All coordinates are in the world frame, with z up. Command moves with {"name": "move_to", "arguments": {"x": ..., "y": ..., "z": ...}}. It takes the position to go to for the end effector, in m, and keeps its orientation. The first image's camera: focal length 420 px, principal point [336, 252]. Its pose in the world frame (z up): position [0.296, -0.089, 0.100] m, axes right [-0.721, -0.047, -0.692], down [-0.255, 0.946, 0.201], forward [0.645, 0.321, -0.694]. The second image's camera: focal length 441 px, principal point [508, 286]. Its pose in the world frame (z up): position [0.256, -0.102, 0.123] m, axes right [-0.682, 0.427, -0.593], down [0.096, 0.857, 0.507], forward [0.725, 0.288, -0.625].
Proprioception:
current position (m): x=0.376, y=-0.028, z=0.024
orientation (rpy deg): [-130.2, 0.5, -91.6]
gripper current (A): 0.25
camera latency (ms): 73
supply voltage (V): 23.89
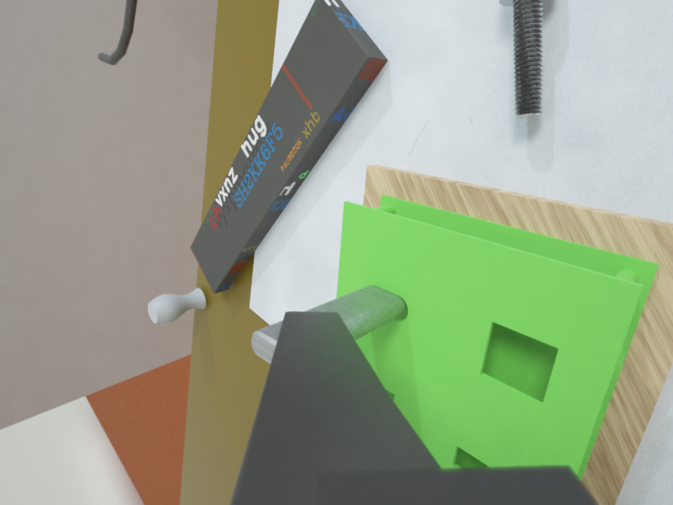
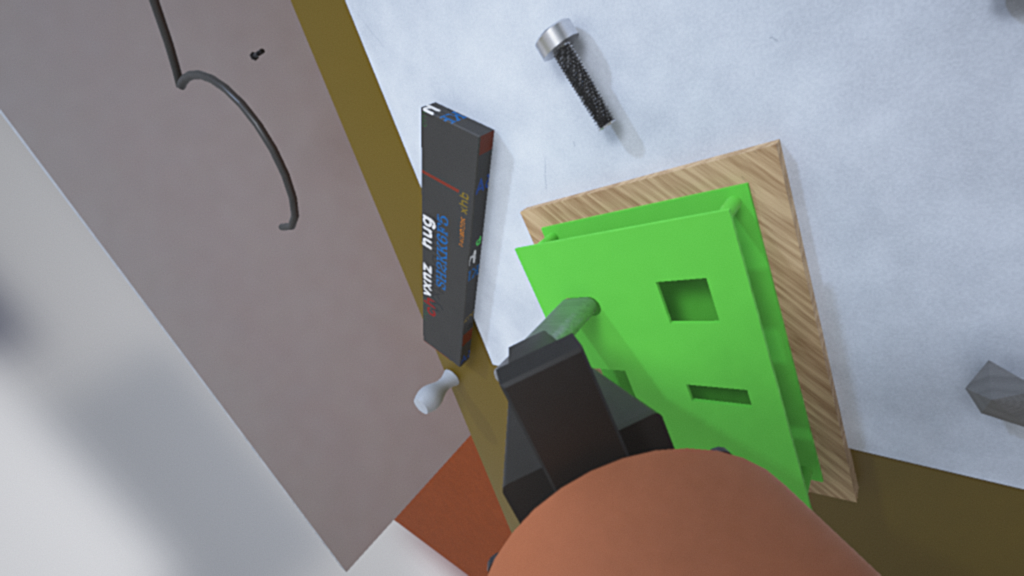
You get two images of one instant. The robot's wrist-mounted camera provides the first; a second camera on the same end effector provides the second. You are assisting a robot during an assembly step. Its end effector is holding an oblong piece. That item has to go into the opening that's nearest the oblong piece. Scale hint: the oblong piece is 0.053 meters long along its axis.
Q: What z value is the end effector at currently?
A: 0.024
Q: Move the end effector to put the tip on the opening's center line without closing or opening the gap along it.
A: {"name": "move_to", "arguments": {"x": 0.376, "y": -0.027, "z": 0.024}}
